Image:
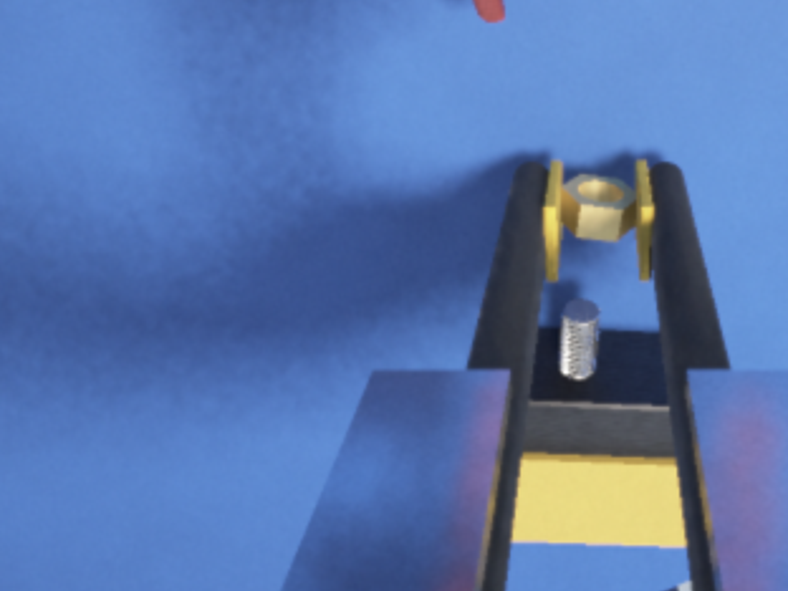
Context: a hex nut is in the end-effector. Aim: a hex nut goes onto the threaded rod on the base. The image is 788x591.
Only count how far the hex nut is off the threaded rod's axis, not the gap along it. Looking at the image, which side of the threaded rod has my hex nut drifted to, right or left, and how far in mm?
Right, 1.6 mm
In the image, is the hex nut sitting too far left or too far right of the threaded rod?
Right
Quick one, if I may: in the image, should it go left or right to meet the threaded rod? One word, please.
left
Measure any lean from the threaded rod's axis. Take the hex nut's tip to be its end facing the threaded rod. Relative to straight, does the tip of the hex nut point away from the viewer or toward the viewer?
toward
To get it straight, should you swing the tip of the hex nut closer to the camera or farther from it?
farther
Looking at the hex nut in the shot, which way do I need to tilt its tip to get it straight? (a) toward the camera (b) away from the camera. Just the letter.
b
